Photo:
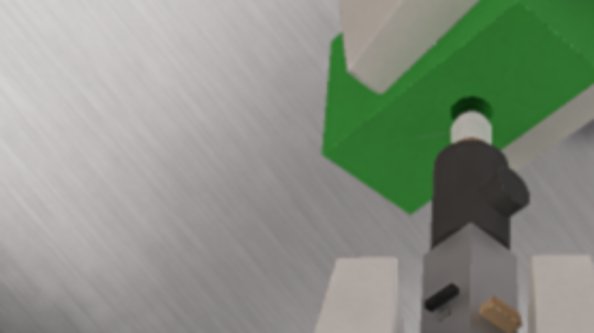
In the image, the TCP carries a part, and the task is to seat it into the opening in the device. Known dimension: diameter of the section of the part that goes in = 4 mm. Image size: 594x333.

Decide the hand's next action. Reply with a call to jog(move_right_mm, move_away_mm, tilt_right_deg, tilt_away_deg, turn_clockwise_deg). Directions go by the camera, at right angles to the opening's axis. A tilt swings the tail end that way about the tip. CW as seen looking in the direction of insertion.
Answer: jog(0.0, 4.4, 1, 2, 0)
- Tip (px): (471, 123)
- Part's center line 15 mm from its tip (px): (470, 226)
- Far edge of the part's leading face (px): (472, 134)
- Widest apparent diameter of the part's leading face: 29 px
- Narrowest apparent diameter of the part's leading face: 22 px
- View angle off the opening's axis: 41 degrees
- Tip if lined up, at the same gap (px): (472, 154)
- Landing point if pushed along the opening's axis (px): (471, 82)
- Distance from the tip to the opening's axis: 4 mm
